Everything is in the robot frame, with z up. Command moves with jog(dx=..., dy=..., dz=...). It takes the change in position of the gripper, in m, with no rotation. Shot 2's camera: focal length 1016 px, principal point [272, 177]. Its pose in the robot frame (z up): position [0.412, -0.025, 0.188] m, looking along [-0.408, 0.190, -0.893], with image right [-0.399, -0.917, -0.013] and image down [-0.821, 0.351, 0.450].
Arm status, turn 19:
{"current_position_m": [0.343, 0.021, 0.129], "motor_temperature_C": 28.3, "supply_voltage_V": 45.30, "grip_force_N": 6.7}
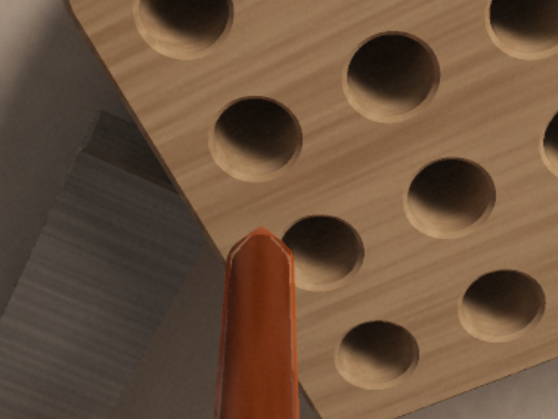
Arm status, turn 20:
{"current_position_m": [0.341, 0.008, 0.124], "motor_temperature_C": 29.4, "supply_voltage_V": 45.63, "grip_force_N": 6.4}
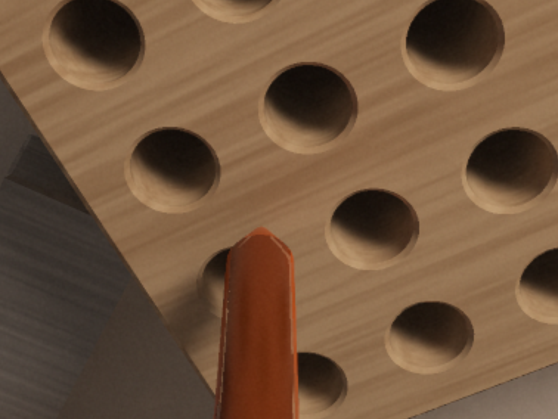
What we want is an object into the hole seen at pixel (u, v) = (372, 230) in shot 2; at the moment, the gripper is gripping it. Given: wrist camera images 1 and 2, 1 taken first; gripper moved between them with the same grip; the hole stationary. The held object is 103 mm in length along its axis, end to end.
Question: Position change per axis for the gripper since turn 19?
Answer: [-0.002, -0.013, -0.005]
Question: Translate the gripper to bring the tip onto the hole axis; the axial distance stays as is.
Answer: jog(dx=-0.007, dy=-0.016, dz=0.000)
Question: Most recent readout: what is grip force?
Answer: 6.4 N
